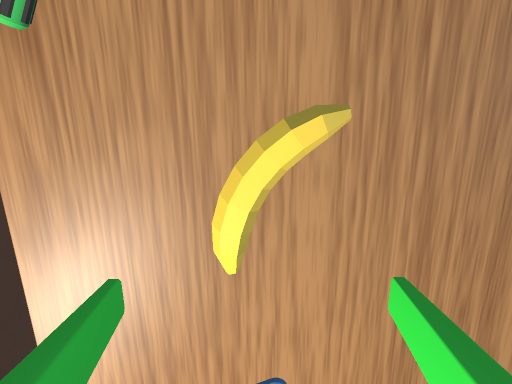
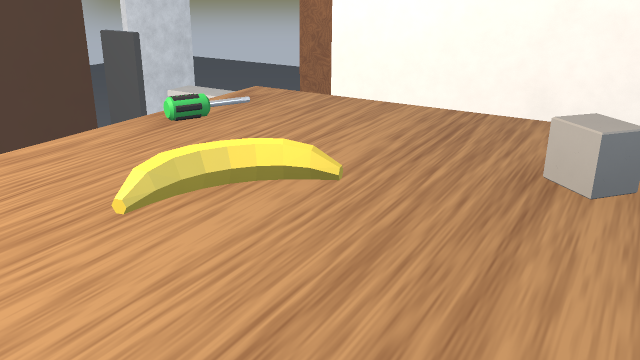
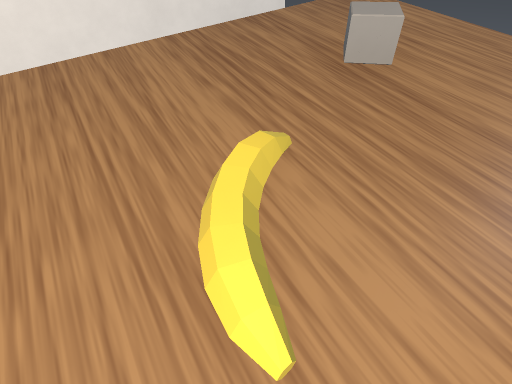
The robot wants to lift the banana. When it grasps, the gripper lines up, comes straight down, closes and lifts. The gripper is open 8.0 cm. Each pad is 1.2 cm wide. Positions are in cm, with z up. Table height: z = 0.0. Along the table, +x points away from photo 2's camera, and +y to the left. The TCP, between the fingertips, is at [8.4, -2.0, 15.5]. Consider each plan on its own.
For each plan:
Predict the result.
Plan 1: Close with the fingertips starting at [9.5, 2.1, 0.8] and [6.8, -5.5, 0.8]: It's held firmly, and lifts cleanly.
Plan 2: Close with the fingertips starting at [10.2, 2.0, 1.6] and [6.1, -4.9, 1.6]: It slips out of the fingers as they lift.
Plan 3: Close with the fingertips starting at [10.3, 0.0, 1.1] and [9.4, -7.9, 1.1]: A finger hits the banana on the way in.
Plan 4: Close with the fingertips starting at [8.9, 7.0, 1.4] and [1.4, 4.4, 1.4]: The fingers miss it, and close on air.
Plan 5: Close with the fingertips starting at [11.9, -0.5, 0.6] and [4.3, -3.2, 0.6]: It's held firmly, and lifts cleanly.
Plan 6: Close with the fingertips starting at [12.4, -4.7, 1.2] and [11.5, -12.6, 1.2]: The fingers miss it, and close on air.
